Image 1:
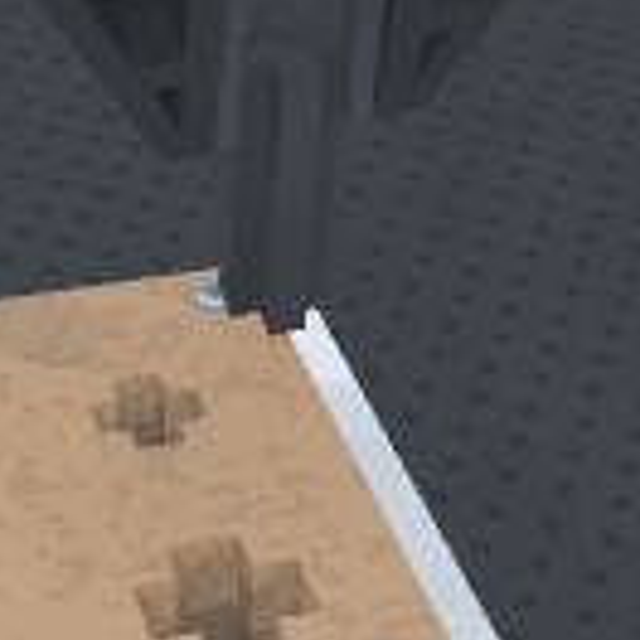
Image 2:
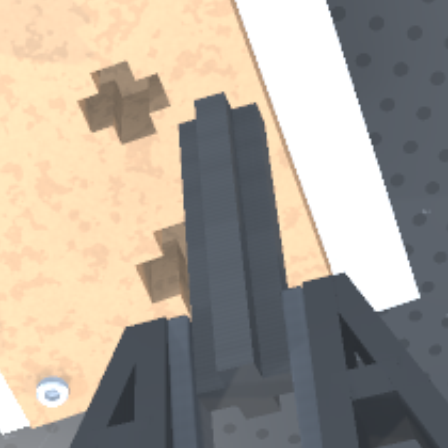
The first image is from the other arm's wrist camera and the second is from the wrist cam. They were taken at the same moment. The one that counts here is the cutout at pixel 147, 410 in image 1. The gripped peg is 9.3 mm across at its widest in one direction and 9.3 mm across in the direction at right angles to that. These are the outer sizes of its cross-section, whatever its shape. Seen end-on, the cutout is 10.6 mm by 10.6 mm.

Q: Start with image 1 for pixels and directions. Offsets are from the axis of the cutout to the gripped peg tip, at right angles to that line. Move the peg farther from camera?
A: No
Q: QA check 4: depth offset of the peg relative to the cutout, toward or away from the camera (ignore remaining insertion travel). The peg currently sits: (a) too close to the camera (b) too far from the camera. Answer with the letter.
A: b
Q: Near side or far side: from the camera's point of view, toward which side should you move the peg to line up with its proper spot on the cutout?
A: Near side
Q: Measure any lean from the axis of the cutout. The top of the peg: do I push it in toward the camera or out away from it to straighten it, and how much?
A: Out away from the camera, 19 degrees
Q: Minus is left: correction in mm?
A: -11 mm
